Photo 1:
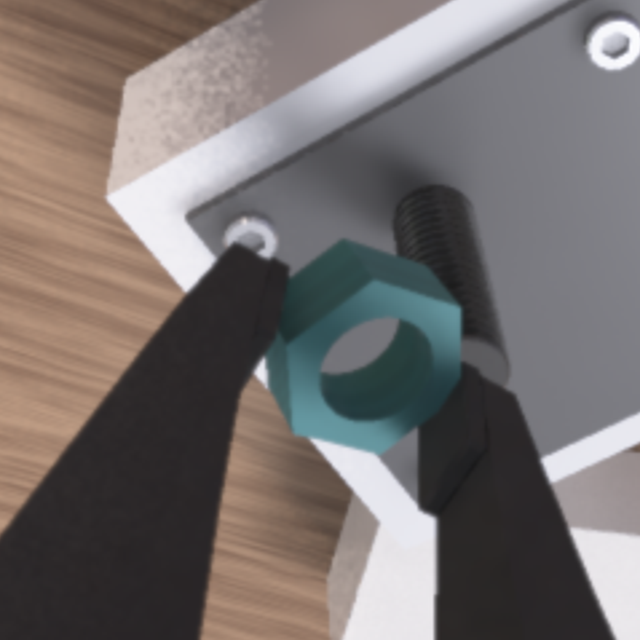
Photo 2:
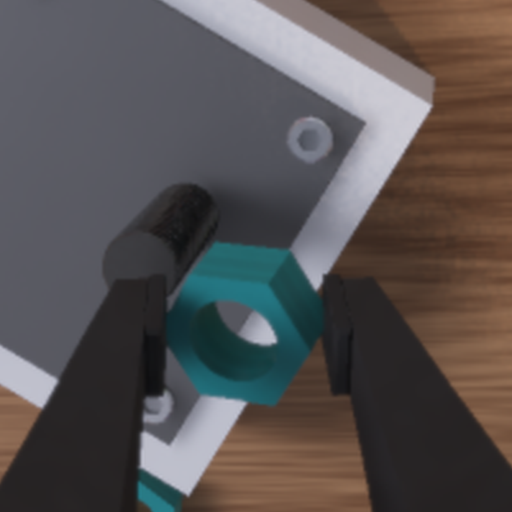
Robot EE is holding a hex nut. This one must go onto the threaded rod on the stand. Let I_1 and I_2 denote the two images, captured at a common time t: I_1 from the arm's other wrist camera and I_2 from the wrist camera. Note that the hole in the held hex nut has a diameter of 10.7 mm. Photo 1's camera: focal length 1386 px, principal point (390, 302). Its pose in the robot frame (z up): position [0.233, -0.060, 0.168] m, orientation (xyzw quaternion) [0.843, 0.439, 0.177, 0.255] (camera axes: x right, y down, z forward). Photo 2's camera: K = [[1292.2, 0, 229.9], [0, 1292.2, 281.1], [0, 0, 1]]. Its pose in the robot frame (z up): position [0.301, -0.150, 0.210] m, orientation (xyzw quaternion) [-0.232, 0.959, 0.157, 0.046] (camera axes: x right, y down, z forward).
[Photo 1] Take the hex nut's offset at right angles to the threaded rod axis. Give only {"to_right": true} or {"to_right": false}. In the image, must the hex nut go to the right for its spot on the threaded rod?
{"to_right": true}
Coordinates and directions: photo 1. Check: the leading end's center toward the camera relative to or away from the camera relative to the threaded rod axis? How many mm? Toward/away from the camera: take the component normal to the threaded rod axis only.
toward, 11.2 mm
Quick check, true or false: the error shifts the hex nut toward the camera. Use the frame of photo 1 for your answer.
True
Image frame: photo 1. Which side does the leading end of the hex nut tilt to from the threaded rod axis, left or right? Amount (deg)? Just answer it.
left, 17 deg
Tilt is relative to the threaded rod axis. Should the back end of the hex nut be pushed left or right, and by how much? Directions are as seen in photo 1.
Left, 17°
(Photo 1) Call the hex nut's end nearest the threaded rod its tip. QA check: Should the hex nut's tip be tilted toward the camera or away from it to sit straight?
The tip should be tilted 4° toward the camera.
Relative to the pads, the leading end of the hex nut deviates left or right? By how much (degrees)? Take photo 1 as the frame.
left, 21 deg
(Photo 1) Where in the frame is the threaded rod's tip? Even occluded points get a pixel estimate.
(462, 376)
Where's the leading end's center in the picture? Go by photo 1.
(345, 324)
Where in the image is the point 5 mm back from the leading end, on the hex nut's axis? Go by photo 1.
(363, 351)
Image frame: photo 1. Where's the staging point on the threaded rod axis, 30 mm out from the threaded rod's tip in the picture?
(505, 605)
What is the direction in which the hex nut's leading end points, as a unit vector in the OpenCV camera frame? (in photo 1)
[-0.35, -0.47, 0.81]
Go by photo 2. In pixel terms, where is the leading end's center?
(257, 305)
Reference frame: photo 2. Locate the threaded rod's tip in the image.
(139, 270)
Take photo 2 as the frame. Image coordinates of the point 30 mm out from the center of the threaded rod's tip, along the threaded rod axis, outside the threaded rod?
(71, 351)
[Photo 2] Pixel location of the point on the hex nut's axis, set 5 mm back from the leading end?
(243, 326)
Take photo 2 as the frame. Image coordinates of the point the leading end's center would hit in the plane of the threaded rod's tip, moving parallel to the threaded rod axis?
(261, 296)
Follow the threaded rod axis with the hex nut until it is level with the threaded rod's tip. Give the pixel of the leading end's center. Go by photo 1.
(343, 301)
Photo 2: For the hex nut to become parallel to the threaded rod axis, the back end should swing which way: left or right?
right
